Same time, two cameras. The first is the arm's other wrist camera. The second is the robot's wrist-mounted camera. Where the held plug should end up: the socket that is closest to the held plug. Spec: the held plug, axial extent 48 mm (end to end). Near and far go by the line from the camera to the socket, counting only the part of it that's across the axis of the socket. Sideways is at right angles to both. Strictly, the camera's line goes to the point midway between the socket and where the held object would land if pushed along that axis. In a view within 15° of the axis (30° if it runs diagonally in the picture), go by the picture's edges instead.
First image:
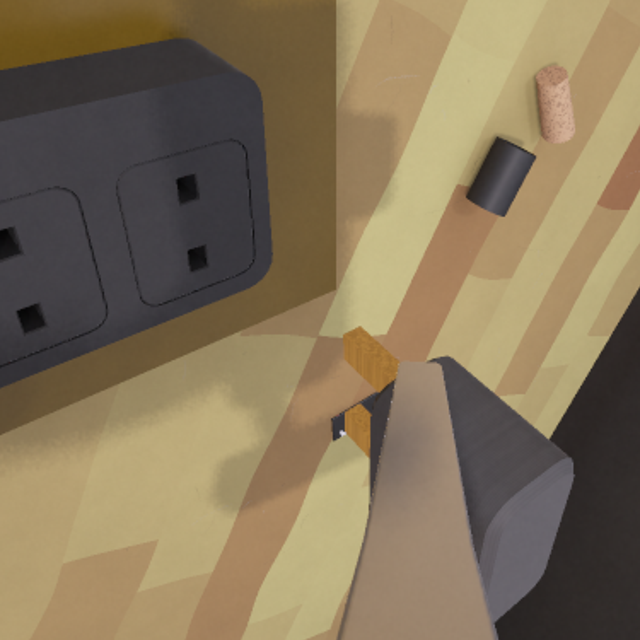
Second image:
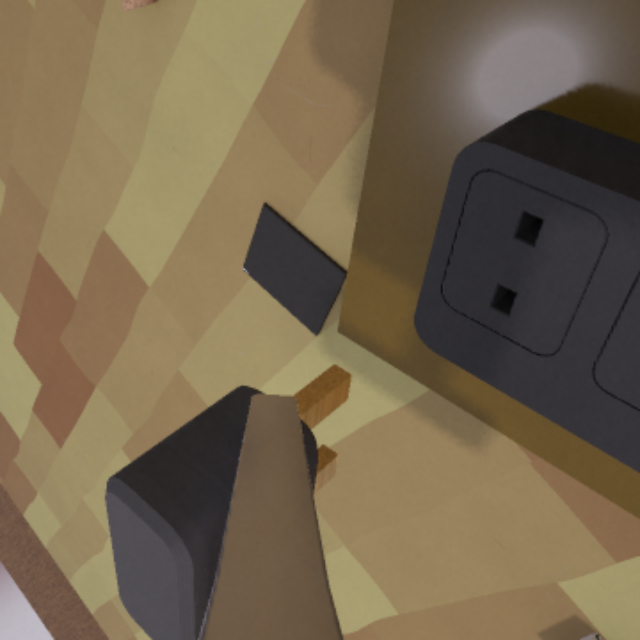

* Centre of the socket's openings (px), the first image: (193, 225)
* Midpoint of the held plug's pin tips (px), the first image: (350, 380)
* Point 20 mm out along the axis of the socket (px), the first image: (229, 262)
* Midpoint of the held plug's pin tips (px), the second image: (336, 421)
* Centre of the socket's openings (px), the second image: (515, 266)
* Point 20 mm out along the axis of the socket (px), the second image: (474, 300)
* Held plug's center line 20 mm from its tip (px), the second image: (266, 480)
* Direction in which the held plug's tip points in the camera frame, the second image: [0.69, -0.43, 0.58]
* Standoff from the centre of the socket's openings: 71.2 mm
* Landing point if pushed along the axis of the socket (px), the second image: (512, 271)
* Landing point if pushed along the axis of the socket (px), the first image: (193, 219)
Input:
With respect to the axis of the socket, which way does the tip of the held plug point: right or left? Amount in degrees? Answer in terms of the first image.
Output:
0.3° left
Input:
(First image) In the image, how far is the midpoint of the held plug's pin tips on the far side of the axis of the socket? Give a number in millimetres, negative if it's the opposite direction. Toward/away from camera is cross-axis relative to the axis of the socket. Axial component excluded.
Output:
-1.5
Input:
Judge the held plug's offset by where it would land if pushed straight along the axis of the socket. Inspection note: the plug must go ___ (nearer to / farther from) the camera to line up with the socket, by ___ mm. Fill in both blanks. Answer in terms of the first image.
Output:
Farther from, 1.5 mm
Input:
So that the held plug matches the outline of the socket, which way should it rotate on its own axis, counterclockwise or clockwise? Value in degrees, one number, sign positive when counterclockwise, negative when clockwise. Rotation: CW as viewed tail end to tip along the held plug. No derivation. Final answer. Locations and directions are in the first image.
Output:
-1.4
